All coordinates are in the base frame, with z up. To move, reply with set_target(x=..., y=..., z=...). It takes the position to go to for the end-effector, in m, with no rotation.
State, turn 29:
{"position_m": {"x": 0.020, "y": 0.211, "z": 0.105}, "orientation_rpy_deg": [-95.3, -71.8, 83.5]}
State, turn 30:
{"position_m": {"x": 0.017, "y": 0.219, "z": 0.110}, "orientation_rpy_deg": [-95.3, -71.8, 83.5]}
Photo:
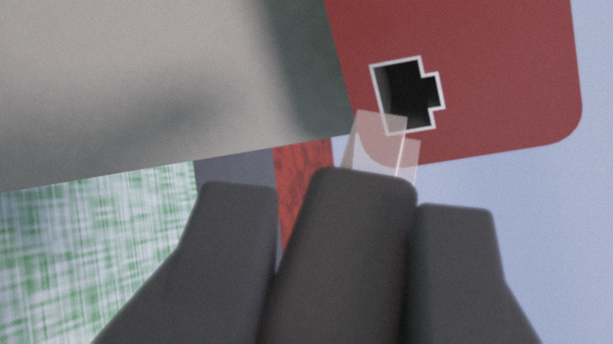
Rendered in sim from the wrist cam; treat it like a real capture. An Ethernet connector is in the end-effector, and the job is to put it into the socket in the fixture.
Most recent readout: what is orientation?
[-95.3, -71.8, 83.5]
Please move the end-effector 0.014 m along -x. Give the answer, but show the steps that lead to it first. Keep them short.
Now at {"x": 0.017, "y": 0.219, "z": 0.110}
Move by {"x": -0.014, "y": 0.000, "z": 0.000}
x: 0.017 - 0.014 = 0.003
y: 0.219 + 0.000 = 0.219
z: 0.110 + 0.000 = 0.110
Final answer: set_target(x=0.003, y=0.219, z=0.110)
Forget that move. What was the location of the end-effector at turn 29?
{"x": 0.020, "y": 0.211, "z": 0.105}
